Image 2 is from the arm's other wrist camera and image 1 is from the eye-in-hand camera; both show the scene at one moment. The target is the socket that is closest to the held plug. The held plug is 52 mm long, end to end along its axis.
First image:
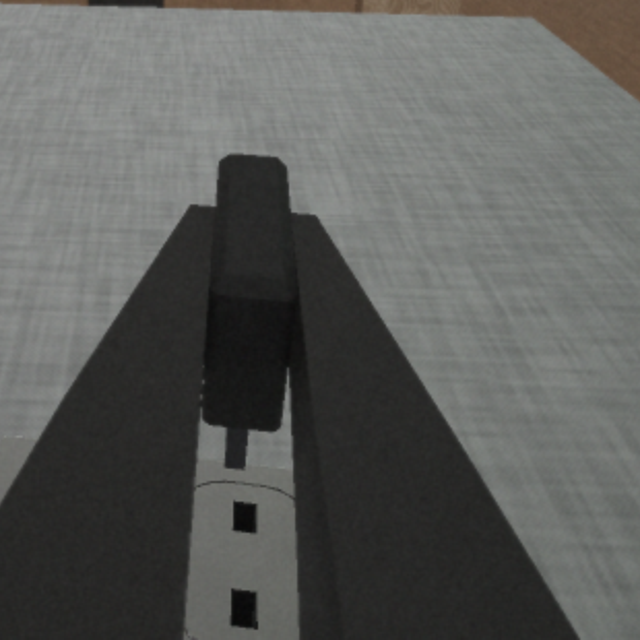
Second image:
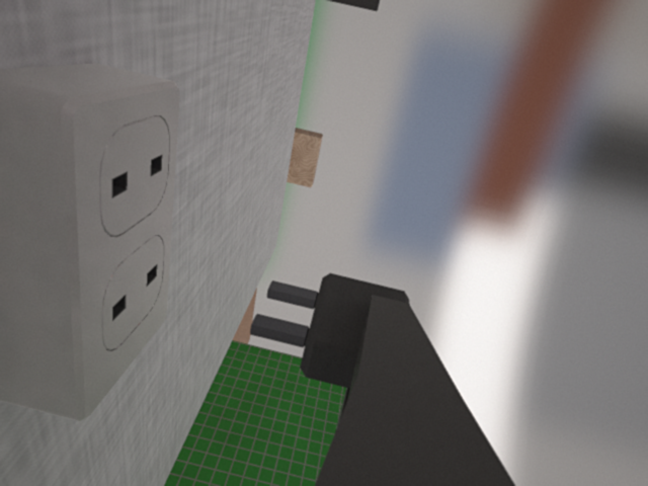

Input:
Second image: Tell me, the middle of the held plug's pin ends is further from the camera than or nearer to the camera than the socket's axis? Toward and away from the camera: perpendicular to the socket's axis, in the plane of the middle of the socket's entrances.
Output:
nearer
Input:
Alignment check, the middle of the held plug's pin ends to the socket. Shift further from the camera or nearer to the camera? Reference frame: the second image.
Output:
further
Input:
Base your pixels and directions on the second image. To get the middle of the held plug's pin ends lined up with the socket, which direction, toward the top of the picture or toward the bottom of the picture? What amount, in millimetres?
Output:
down, 5 mm
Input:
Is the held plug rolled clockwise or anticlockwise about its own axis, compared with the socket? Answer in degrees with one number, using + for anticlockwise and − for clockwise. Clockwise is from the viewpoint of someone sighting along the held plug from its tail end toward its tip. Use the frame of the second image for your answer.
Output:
0
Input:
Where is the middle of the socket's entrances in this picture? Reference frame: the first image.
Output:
[244, 560]
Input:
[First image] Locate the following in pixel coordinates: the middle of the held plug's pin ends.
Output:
[235, 413]
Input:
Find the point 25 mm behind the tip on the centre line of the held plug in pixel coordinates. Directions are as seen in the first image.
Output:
[243, 320]
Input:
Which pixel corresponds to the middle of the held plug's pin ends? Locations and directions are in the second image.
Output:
[261, 305]
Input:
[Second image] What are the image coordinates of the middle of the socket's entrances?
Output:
[136, 290]
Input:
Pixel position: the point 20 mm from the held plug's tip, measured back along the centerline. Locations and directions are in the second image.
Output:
[318, 319]
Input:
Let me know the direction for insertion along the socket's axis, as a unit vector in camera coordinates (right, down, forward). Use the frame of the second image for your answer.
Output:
[-0.97, -0.23, 0.03]
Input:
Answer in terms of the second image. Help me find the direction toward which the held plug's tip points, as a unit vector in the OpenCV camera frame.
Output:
[-0.97, -0.23, 0.03]
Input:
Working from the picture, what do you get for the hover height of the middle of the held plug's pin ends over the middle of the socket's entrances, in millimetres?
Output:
43 mm
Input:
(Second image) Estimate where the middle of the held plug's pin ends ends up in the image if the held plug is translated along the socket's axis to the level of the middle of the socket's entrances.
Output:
[139, 275]
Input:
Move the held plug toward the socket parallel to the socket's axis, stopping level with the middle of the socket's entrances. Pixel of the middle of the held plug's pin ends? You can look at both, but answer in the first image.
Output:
[223, 549]
